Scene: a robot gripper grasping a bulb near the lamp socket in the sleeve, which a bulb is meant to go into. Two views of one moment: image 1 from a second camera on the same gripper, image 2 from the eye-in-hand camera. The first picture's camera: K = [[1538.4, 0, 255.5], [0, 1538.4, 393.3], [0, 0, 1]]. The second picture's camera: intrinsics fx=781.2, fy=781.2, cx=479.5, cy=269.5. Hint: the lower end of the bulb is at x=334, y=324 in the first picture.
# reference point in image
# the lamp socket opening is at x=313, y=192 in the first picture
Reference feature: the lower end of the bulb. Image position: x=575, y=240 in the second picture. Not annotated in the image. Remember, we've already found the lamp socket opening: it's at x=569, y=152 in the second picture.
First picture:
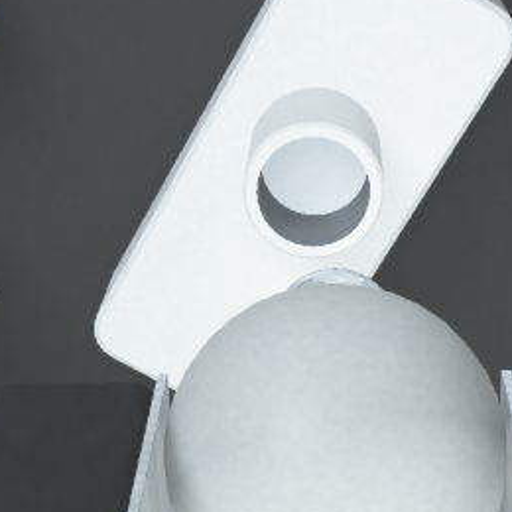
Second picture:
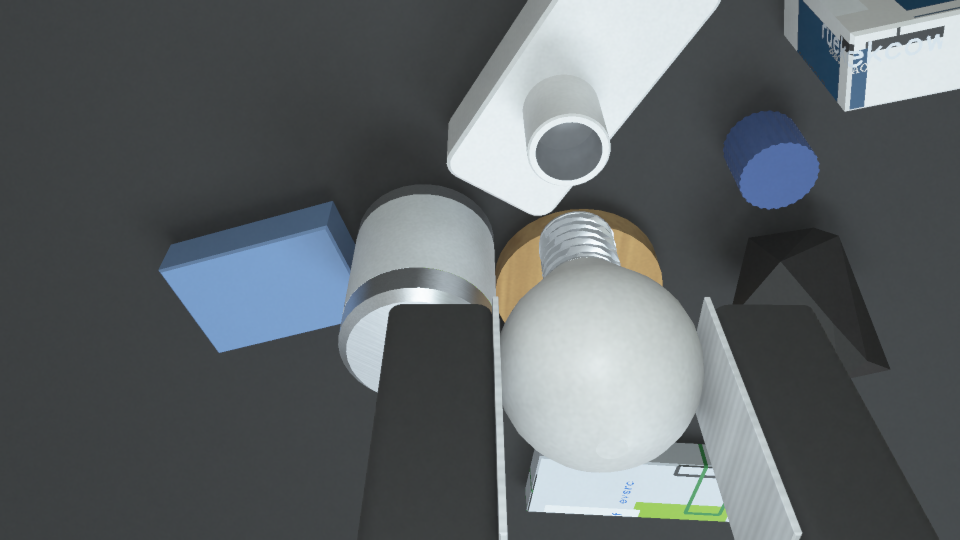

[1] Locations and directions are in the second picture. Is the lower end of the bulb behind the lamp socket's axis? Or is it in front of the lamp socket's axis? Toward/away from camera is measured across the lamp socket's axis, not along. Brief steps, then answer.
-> The second picture: leading end at x=575, y=240, lamp socket at x=569, y=152
The first picture: leading end at x=334, y=324, lamp socket at x=313, y=192
Let g be the gap along the axis, d the offset away from the second picture's camera, and s the offset to the right in the second picture
s ≈ -1.6 mm
In the second picture it looks 13.7 mm out along the axis: 0.52 g + 0.86 d + 0.01 s = 13.7
In the first picture it looks 12.3 mm out along the axis: 0.29 g - 0.92 d + 0.27 s = 12.3
Solving: g = 32.4 mm, d = -3.6 mm
So: in front
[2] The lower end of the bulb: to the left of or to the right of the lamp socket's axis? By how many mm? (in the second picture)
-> left, 1.6 mm
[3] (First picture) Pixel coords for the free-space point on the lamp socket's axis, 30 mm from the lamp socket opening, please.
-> x=309, y=284
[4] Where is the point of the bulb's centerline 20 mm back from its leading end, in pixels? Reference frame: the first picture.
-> x=334, y=414
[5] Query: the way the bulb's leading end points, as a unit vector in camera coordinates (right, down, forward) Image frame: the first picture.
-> [0.05, -0.41, 0.91]
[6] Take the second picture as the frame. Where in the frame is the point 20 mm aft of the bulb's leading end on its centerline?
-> x=590, y=327
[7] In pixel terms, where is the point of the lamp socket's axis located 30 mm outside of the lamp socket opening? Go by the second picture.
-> x=587, y=246
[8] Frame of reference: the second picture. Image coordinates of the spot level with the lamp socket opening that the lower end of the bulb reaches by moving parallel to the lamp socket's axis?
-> x=557, y=137
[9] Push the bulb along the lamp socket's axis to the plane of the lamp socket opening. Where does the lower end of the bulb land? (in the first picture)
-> x=334, y=219
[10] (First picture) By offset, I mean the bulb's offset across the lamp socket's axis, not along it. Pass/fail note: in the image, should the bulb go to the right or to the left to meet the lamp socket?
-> To the left
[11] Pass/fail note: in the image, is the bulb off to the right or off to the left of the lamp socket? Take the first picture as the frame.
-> Off to the right
